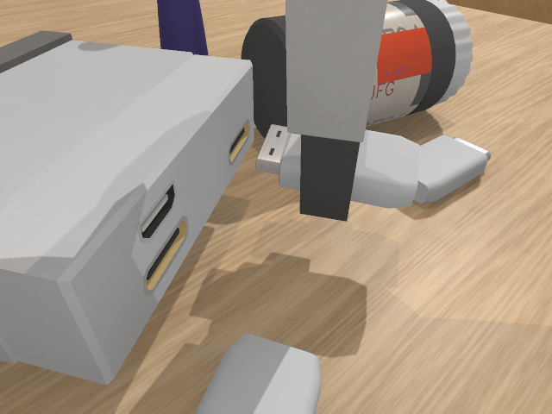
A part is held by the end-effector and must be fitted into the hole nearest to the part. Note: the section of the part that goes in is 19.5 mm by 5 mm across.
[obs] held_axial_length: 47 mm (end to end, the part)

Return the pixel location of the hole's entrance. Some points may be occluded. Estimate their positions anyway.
[239, 141]
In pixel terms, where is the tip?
[264, 146]
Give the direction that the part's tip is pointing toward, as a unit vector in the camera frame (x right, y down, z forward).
[-0.97, -0.20, 0.15]
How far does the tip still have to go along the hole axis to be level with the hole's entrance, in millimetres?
8.5 mm
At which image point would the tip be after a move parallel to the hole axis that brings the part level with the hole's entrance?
[238, 142]
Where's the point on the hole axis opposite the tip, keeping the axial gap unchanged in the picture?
[264, 144]
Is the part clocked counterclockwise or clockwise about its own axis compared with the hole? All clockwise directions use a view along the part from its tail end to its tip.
Counterclockwise
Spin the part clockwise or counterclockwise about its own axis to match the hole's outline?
Clockwise
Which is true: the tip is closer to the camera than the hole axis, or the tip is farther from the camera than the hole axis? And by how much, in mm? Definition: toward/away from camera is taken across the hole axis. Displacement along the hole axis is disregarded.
Closer, 0.9 mm
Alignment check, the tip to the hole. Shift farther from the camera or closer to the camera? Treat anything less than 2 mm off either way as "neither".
neither
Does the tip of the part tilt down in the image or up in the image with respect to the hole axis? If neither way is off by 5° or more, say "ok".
ok
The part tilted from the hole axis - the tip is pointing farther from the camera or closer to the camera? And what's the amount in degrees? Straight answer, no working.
Closer, 1°
